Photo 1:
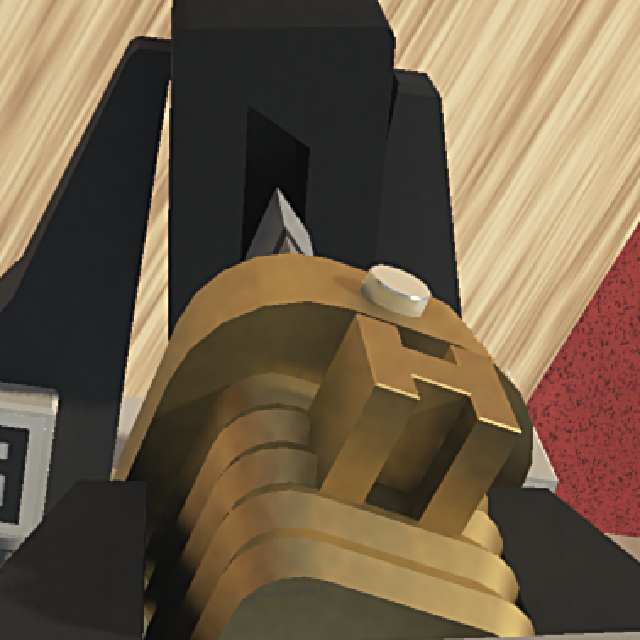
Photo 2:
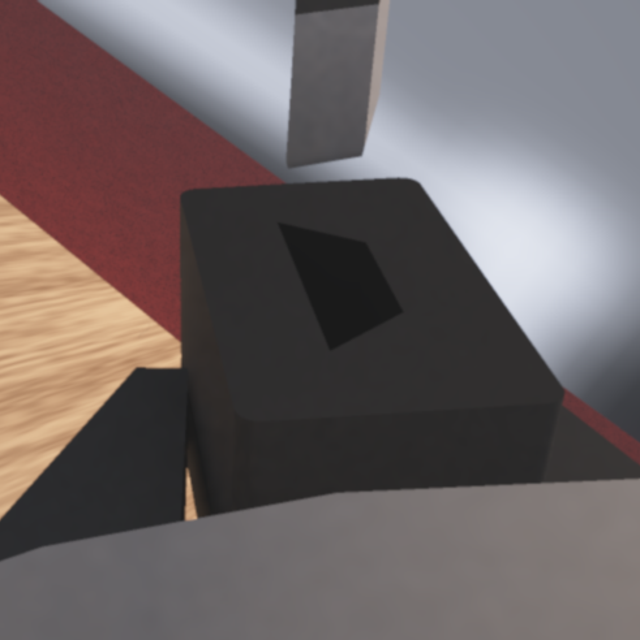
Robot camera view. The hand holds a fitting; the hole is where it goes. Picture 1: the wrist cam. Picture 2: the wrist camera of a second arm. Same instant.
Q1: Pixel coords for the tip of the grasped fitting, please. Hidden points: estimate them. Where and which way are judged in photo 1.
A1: (264, 269)

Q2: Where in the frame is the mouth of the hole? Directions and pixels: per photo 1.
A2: (274, 200)

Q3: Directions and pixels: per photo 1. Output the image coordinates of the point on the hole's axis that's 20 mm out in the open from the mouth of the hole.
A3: (290, 292)

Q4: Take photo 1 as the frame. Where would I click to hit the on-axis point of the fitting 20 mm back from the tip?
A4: (281, 379)

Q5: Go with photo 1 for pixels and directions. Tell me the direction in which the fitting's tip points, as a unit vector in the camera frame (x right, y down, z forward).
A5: [0.06, -0.53, 0.85]

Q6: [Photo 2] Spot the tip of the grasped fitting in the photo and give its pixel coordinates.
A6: (337, 126)

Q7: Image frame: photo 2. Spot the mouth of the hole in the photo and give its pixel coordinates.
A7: (342, 277)

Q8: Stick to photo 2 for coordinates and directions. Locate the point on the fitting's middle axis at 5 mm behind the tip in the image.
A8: (344, 46)

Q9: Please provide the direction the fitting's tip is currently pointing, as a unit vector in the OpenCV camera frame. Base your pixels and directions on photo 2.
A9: [0.02, 0.84, 0.55]

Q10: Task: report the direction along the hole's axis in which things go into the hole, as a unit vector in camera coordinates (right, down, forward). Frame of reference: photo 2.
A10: [0.03, 0.84, 0.55]

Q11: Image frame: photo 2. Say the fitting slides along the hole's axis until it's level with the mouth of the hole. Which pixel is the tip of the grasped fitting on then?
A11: (324, 291)

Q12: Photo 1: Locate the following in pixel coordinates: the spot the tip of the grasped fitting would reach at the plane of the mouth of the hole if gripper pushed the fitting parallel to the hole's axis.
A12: (256, 217)

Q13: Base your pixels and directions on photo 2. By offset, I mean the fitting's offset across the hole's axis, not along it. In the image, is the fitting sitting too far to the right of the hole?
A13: No

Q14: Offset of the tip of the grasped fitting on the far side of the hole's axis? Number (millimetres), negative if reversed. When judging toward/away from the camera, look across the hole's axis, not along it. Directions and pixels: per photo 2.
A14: -2.0

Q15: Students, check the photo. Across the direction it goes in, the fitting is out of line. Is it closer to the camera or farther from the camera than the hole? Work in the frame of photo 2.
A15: Closer

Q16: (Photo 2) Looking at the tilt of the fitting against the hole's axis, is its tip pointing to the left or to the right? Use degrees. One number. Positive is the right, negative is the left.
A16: 0

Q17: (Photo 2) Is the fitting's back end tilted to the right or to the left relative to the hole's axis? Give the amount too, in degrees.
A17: 0 deg

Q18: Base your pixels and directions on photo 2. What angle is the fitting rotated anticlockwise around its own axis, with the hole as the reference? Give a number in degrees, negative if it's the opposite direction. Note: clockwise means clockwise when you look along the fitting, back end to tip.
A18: -20

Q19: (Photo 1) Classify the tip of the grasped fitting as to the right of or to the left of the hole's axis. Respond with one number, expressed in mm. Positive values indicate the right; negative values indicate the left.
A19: -1.9

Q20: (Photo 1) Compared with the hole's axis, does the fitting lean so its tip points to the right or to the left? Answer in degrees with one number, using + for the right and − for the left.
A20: 0
